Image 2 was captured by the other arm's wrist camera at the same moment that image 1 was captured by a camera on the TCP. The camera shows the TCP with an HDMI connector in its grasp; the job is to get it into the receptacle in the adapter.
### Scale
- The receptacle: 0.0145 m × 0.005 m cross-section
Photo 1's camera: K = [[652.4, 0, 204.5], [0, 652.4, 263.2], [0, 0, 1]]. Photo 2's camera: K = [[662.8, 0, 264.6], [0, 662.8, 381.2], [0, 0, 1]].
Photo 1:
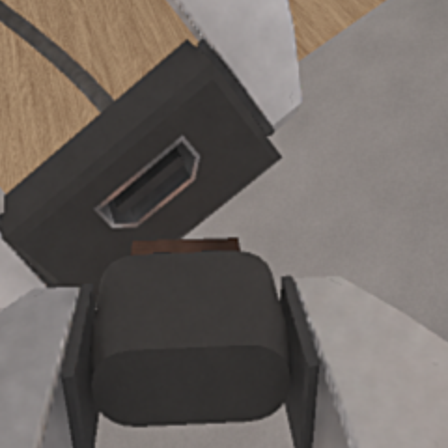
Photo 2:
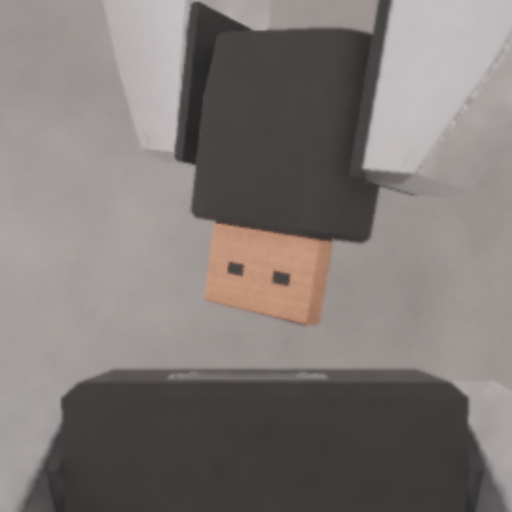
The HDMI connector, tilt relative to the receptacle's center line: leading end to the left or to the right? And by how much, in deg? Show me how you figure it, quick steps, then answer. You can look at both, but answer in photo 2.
Leading end at (264, 312)
20 mm back along its center line: (292, 123)
If it were straight, that would be at (264, 126)
The difference has a component of 26.7 px to the right
At about 9.42 px/mm, that's 26.7 / 9.42 = 2.8 mm
Its rear end leans asin(2.8 / 20) = 8° that way, so its leading end points to the left
Final answer: 8° left

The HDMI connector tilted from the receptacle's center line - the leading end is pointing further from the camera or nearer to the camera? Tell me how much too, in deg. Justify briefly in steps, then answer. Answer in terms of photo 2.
If it were straight, the HDMI connector would be seen about 90° from end-on
It's seen about 82° from end-on
Its rear end leans 90 - 82 = 8° nearer to the camera, so its leading end points further from the camera
Final answer: 8° further

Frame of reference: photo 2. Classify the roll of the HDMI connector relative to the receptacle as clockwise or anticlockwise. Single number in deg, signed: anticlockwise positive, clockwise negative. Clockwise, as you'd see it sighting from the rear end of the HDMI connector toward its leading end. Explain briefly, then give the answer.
Across its leading end, its midline runs from (217, 300) to (317, 325)
Matched to the receptacle, that would run from (202, 303) to (326, 321)
So it's rolled about 36° clockwise
Final answer: -36

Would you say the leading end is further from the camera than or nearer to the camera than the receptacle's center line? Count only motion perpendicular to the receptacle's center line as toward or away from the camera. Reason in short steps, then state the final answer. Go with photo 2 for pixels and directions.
Photo 2: leading end at (264, 312), receptacle at (248, 375)
Photo 1: leading end at (186, 253), receptacle at (151, 188)
Let g be the gap along the axis, d the offset away from photo 2's camera, and s the offset to the right in photo 2
s ≈ 1.8 mm
In photo 2 it looks 7.0 mm out along the axis: 1.0 g + 0.1 d = 7.0
In photo 1 it looks 9.8 mm out along the axis: 0.43 g + 0.86 d + 0.29 s = 9.8
Solving: g = 6.2 mm, d = 7.7 mm
Final answer: further
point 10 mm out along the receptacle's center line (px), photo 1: (165, 220)
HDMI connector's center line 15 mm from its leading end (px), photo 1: (188, 315)
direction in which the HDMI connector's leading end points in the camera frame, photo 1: [-0.04, -0.49, 0.87]
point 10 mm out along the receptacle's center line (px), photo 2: (247, 275)
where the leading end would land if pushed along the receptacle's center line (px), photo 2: (264, 369)
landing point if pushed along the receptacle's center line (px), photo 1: (176, 231)
